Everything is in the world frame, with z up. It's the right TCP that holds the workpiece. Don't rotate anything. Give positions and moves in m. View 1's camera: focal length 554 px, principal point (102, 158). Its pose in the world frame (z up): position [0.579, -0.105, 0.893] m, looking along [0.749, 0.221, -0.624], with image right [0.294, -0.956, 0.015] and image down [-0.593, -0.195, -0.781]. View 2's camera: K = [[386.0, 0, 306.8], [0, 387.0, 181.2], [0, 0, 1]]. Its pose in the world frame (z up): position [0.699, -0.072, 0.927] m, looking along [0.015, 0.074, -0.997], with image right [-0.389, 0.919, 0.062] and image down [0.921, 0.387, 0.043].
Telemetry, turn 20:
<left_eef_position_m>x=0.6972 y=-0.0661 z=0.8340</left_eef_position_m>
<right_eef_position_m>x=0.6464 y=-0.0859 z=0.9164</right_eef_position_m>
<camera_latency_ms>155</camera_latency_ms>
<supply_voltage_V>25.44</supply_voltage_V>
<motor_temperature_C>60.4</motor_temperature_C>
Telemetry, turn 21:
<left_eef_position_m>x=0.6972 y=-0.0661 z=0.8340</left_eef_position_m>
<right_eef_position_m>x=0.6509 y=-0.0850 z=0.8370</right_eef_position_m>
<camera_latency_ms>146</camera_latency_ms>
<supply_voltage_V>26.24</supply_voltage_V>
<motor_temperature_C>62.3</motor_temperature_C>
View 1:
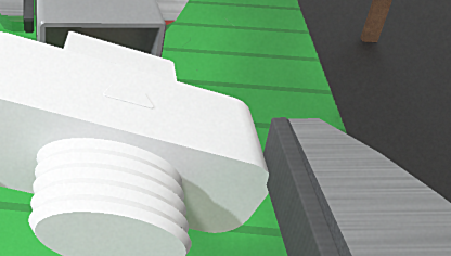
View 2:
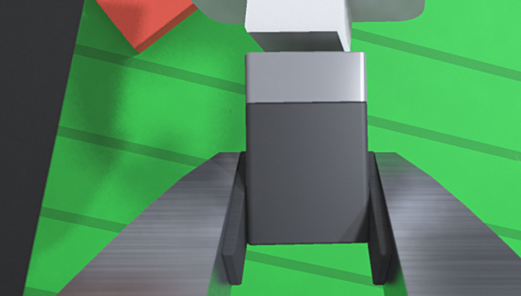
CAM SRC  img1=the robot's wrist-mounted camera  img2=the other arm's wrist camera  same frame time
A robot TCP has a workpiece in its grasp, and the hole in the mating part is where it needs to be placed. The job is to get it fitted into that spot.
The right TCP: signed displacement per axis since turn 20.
x=0.0045 y=0.0009 z=-0.0794
